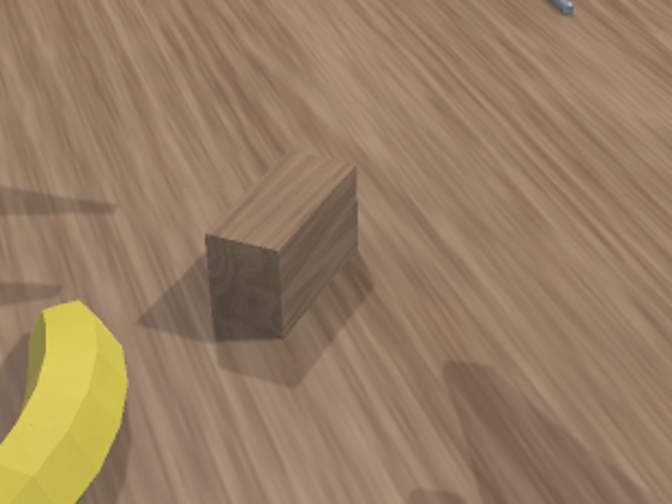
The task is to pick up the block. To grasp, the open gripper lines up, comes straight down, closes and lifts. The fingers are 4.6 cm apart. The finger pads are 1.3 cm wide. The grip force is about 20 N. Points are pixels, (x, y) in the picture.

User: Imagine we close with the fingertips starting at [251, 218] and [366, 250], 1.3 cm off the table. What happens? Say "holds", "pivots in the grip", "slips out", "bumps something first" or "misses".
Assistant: holds
